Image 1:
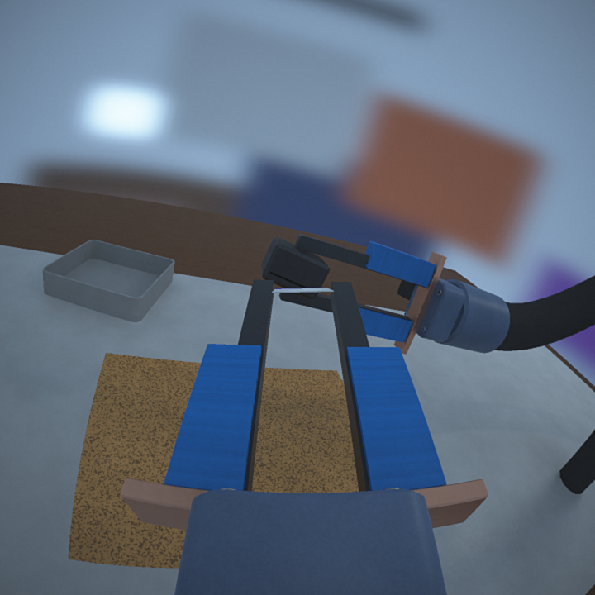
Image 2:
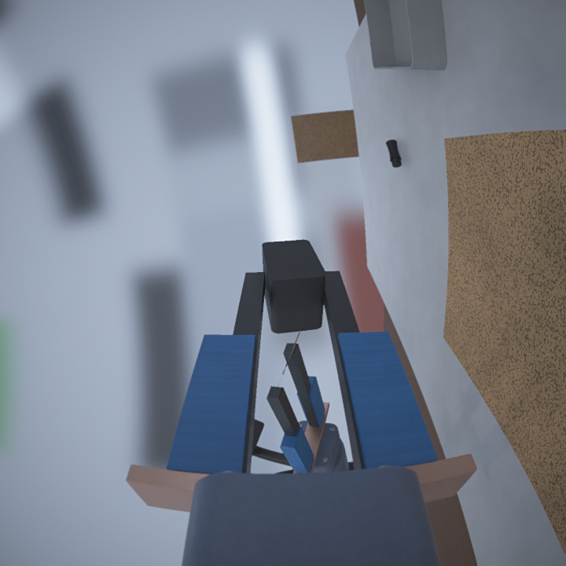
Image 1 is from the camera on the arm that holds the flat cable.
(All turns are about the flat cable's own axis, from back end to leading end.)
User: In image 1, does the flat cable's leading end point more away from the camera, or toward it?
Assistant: Away
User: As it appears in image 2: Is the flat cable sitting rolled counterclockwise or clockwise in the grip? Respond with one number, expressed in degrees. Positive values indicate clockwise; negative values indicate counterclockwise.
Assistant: 2
